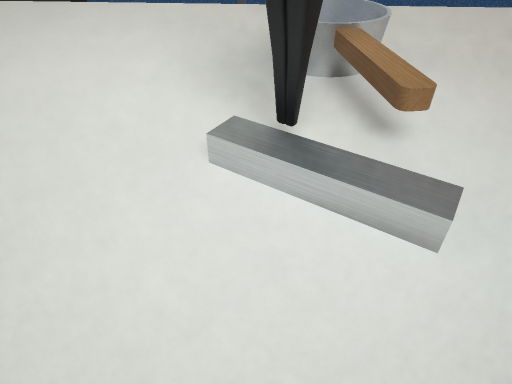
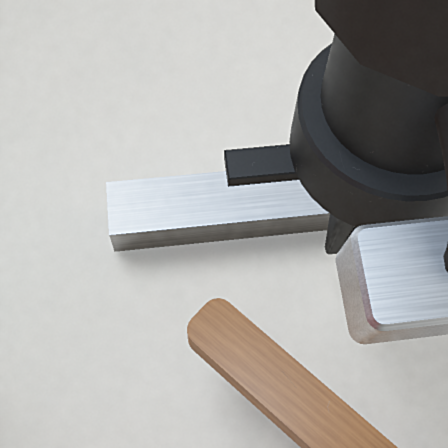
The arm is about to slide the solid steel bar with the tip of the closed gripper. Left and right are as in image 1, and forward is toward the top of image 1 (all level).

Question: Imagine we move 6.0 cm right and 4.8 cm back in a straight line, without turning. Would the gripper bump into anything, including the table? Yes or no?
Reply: No
